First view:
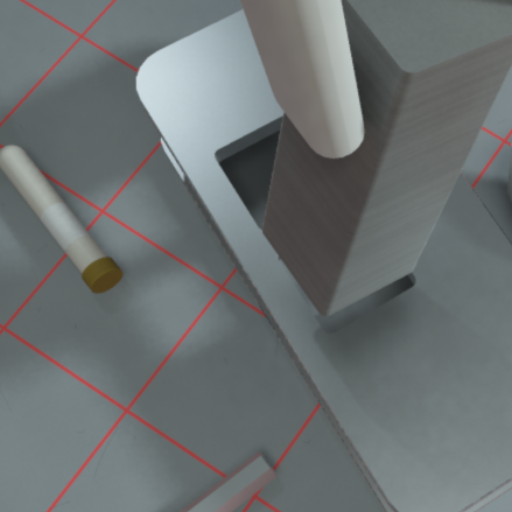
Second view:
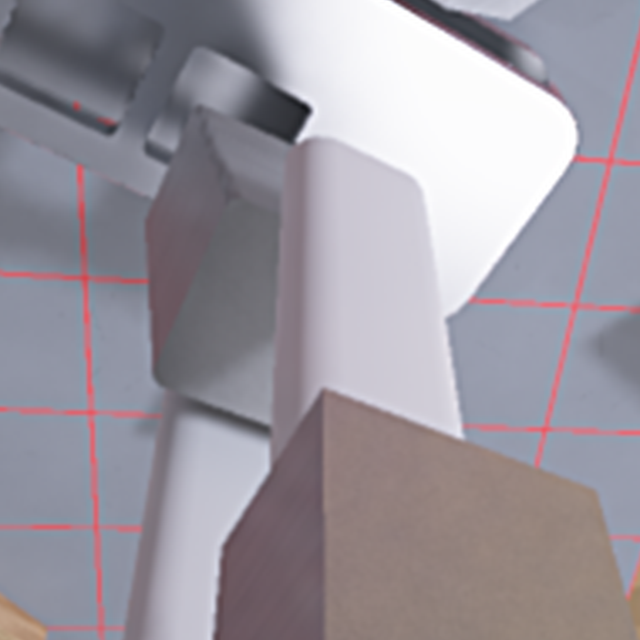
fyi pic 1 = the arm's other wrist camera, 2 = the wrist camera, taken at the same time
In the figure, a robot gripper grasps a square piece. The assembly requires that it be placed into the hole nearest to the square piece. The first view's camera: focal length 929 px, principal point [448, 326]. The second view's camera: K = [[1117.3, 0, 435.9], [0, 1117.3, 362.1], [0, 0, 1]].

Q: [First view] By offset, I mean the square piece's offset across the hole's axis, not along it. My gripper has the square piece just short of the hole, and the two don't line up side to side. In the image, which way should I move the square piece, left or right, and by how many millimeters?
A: Right, 1 mm
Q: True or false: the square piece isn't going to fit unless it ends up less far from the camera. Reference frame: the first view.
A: False
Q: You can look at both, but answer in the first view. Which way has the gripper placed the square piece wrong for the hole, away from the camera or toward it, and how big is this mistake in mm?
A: Toward the camera, 4 mm.
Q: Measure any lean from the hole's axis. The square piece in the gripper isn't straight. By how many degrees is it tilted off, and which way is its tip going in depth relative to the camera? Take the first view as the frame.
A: 7°, tip toward the camera
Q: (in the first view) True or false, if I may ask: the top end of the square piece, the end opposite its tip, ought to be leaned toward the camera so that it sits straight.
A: True
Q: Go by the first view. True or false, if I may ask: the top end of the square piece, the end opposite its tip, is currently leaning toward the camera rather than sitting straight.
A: False
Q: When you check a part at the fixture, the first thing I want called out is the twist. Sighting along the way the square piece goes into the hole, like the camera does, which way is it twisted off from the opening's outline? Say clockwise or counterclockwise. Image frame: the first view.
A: counterclockwise
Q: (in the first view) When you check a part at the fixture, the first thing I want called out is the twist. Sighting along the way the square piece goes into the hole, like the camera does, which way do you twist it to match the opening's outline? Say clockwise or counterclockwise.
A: clockwise
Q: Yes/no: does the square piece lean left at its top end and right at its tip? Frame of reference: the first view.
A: no
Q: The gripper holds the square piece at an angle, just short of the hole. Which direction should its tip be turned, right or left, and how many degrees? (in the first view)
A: Right, 14 degrees
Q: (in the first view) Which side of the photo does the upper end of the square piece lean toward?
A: The right.
